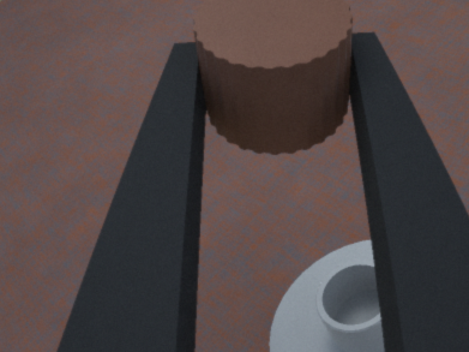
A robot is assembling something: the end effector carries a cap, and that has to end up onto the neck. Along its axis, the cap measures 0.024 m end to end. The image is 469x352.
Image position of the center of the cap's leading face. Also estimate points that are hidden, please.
(277, 101)

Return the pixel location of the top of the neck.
(355, 294)

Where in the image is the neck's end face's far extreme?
(342, 264)

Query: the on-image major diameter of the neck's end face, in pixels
82 px

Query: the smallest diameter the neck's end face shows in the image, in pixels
67 px

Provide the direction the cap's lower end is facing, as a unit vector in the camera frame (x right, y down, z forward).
[0.09, 0.68, 0.73]

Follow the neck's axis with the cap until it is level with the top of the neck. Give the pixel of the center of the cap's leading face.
(360, 284)

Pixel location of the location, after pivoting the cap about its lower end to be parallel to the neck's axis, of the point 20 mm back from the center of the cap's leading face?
(245, 33)

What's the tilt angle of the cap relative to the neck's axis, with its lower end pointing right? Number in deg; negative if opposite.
-15

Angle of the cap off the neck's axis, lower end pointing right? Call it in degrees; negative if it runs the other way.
-15

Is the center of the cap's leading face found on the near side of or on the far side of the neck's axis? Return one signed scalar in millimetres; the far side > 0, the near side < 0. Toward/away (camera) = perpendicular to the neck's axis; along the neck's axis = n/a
2.6

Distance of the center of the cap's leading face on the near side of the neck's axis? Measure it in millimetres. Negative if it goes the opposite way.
-2.6

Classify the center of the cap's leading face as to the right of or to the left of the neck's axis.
right

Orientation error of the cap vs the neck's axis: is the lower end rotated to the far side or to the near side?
far side

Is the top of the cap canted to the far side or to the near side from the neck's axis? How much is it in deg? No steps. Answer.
near side, 8°
